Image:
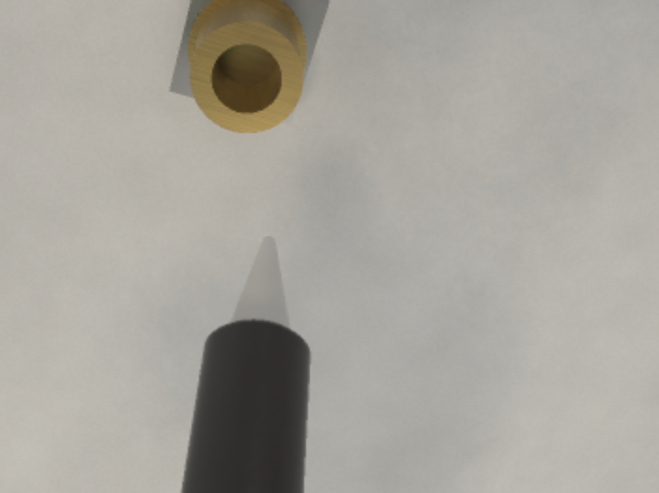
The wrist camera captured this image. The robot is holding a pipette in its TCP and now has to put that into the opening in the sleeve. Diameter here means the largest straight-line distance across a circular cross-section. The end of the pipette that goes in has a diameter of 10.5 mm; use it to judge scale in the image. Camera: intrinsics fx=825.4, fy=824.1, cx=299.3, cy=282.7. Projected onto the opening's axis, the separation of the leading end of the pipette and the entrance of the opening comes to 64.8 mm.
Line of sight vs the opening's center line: 17°
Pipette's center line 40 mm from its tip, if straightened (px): (274, 392)
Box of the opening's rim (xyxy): [211, 44, 281, 113]
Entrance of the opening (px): (246, 79)
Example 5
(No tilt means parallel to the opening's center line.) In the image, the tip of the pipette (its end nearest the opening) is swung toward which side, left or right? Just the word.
right
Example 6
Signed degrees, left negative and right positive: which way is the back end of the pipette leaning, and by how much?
-5°
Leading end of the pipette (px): (269, 240)
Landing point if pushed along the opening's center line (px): (264, 111)
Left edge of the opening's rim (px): (211, 79)
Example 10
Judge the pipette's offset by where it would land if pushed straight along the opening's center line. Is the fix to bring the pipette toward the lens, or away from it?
Toward the lens, 7.4 mm.
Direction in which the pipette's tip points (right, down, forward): [0.05, -0.75, 0.66]
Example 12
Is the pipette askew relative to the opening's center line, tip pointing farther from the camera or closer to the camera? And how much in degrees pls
Closer, 18°
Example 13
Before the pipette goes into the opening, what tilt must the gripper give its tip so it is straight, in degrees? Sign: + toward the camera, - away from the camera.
-18°
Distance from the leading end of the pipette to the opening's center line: 8.3 mm
